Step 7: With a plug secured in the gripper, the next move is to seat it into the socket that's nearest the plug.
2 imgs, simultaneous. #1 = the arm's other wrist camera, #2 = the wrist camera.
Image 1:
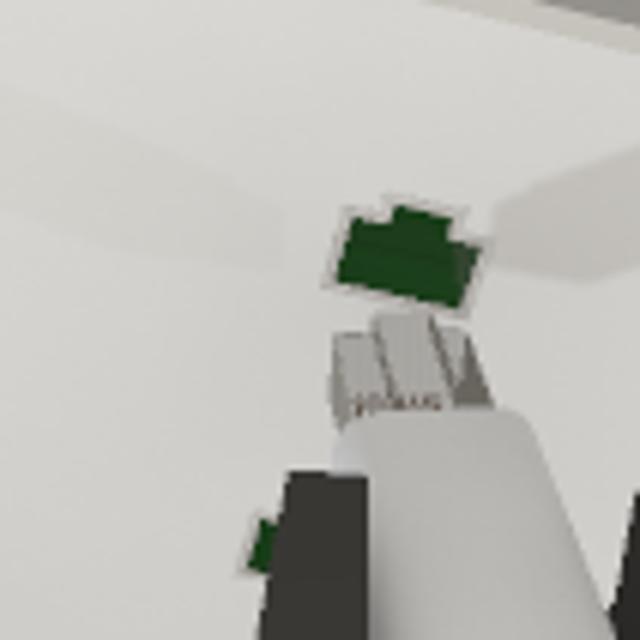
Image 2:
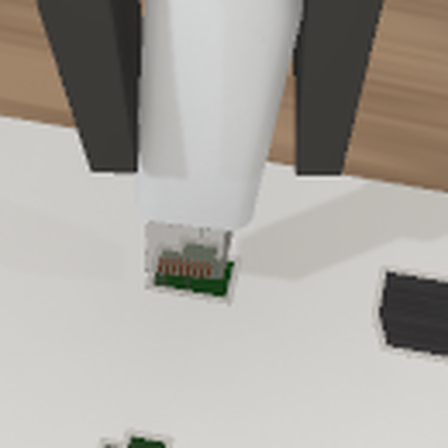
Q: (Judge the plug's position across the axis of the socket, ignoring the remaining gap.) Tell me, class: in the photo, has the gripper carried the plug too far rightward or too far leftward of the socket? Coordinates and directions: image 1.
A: It has carried it too far leftward.
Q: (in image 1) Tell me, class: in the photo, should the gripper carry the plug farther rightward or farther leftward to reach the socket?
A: It should carry it farther rightward.
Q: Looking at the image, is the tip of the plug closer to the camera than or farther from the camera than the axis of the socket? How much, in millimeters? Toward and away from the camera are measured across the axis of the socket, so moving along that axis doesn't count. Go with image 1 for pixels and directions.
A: Farther, 4.2 mm
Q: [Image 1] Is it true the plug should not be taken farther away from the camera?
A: Yes
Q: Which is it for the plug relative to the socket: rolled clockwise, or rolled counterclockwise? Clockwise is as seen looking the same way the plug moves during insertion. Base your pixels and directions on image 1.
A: Counterclockwise
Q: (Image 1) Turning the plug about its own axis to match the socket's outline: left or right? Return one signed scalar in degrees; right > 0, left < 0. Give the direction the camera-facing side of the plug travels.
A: 11
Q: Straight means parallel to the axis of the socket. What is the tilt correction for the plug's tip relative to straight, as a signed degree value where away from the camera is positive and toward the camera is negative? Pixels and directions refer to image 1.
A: +2°
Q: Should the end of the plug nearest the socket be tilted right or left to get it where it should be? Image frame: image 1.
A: right
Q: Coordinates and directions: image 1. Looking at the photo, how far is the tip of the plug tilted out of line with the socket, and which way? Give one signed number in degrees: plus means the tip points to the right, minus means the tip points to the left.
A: -9°
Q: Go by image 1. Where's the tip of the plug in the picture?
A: (396, 361)
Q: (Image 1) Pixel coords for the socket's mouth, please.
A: (407, 264)
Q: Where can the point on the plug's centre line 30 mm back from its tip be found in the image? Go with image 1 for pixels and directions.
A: (469, 609)
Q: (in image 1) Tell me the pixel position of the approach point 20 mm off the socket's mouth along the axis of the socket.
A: (413, 394)
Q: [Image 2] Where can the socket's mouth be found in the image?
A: (193, 273)
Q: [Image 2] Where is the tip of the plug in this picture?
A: (184, 258)
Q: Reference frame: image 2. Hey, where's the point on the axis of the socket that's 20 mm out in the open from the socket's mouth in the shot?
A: (186, 183)
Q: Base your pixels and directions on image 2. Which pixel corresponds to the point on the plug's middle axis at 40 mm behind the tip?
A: (218, 26)
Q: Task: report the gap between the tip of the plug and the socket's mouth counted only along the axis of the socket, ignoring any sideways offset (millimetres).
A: 9.3 mm
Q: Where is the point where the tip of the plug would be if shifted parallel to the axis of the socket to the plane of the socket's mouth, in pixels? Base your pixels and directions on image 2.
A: (188, 295)
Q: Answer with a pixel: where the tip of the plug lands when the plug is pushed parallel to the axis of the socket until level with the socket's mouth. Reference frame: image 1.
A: (394, 303)
